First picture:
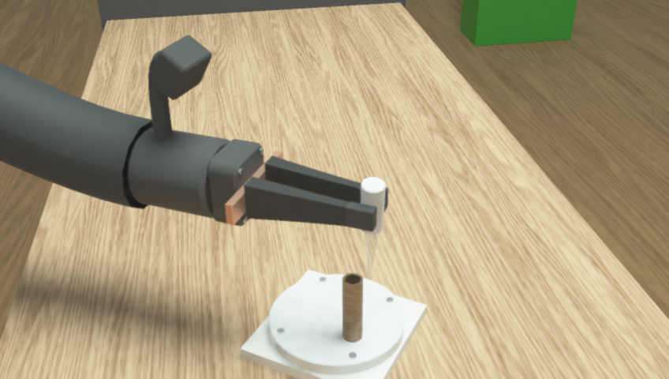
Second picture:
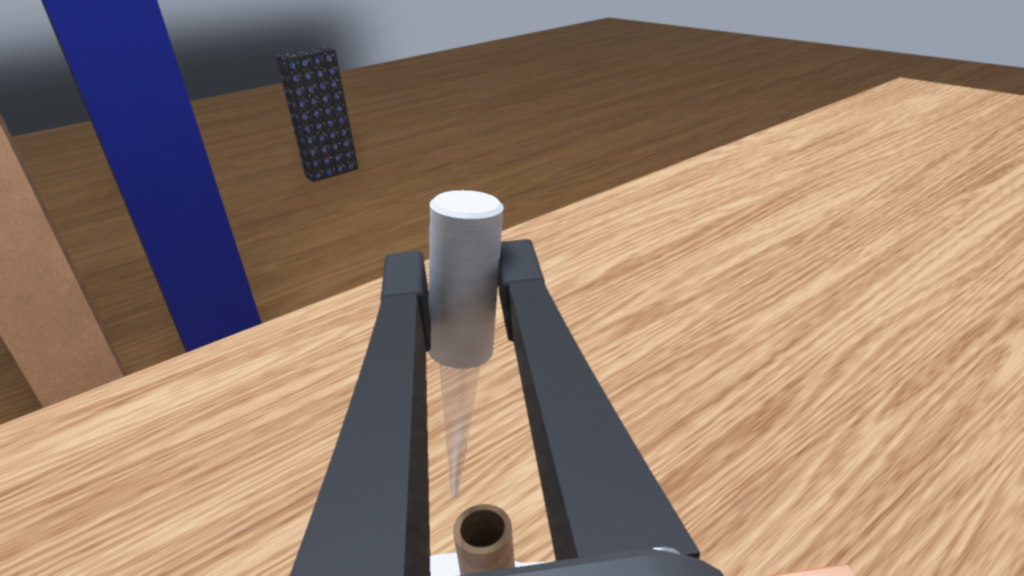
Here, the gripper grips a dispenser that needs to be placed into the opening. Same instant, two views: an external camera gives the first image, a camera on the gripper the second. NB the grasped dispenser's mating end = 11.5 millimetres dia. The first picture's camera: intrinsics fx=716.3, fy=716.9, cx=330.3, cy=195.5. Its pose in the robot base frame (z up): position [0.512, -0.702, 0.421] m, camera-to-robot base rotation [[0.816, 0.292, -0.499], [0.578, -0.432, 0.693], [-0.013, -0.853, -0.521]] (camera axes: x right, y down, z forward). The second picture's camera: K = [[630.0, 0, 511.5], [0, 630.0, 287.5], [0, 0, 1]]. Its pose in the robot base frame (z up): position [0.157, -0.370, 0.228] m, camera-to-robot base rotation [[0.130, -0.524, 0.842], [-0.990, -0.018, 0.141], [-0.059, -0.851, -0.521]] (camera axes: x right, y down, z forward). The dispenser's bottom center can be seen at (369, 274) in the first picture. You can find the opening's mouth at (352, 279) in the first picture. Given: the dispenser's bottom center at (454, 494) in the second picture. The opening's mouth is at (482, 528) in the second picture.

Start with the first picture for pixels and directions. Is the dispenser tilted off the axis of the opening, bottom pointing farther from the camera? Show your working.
If it were straight, the dispenser would be seen about 52° from end-on
It's seen about 44° from end-on
Its tail end leans 52 - 44 = 8° closer to the camera, so its bottom points farther from the camera
=> yes

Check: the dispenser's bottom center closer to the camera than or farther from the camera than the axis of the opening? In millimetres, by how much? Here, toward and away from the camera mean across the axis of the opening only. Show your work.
The first picture: bottom at (369, 274), opening at (352, 279)
The second picture: bottom at (454, 494), opening at (482, 528)
Let g be the gap along the axis, d the offset away from the first picture's camera, and s the offset to the right in the first picture
s ≈ 12.9 mm
In the first picture it looks 3.6 mm out along the axis: 0.79 g + 0.62 d - 0.01 s = 3.6
In the second picture it looks -6.8 mm across the axis (right is positive): -0.96 d - 0.29 s = -6.8
Solving: g = 2.2 mm, d = 3.2 mm
=> farther, 3.2 mm

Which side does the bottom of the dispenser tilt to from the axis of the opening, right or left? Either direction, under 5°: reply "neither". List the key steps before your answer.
Bottom at (369, 274)
50 mm back along its center line: (371, 226)
If it were straight, that would be at (370, 220)
The difference has a component of 0.9 px right
At about 1.37 px/mm, that's 0.9 / 1.37 = 0.7 mm
Its tail end leans asin(0.7 / 50) = 1° that way, so its bottom points left
=> neither
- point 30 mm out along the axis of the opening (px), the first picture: (352, 247)
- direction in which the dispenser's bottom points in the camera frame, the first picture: [0.01, 0.76, 0.64]
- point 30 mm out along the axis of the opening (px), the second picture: (472, 451)
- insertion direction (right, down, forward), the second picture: [0.06, 0.85, 0.52]
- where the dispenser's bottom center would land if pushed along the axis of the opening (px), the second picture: (455, 499)
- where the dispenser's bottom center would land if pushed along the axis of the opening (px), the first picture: (369, 276)

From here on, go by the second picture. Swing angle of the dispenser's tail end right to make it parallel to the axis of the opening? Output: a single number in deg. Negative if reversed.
-8

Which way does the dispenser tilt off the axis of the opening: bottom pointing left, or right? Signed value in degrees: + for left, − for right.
+8

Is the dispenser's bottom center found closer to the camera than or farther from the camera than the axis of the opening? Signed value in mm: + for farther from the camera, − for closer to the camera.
+11.6
